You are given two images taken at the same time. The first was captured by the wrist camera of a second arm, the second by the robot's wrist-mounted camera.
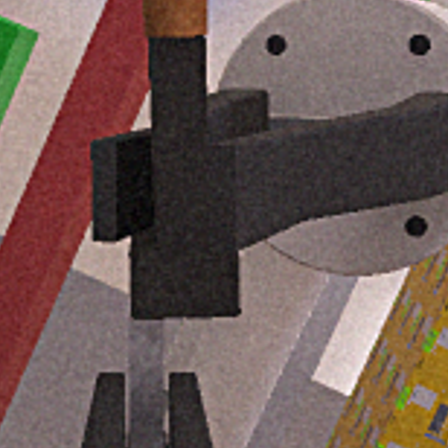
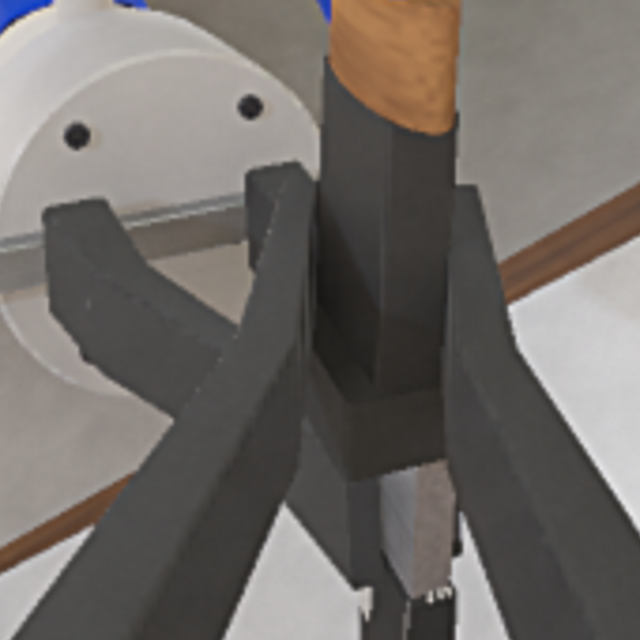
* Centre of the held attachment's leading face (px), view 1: (184, 296)
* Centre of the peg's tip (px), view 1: (147, 309)
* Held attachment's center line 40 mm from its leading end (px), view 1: (175, 27)
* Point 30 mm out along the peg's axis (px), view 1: (147, 108)
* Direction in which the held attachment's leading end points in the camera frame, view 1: [0.04, 0.99, 0.09]
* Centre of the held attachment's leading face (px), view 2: (371, 407)
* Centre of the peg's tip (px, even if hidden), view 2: (415, 407)
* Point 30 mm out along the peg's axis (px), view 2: (424, 173)
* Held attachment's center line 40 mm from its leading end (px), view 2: (388, 75)
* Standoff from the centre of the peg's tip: 0.0019 m
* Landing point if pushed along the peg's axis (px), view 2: (371, 421)
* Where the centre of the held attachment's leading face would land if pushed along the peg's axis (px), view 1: (184, 309)
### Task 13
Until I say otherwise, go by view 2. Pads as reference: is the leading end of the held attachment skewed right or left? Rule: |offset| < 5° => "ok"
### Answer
ok
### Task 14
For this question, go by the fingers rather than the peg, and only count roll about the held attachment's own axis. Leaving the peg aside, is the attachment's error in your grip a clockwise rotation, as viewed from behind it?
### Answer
No
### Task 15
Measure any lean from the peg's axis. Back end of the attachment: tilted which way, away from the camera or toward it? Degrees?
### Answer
Away from the camera, 3°
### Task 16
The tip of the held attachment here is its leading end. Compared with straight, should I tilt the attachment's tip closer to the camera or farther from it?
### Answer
Farther from the camera.
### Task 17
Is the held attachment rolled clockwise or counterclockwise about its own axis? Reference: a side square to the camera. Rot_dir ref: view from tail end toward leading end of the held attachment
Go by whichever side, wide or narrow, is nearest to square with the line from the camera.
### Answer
Counterclockwise
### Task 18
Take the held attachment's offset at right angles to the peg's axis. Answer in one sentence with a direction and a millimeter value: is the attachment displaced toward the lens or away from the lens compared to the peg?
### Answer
It is displaced 2.7 mm toward the lens.
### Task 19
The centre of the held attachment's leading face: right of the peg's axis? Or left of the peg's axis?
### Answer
Left
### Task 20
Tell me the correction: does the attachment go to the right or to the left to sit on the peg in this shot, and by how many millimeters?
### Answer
To the right, 4.9 millimeters
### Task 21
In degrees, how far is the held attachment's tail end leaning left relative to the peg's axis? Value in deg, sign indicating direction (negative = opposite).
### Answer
-1
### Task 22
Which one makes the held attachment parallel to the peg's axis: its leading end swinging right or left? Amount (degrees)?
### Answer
Right, 1°
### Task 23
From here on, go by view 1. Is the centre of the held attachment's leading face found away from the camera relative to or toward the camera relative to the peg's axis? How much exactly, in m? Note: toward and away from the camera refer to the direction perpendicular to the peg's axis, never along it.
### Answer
Away, 0.0004 m
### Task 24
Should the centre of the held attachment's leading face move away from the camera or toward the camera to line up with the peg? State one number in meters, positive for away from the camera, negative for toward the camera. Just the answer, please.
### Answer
-0.0004
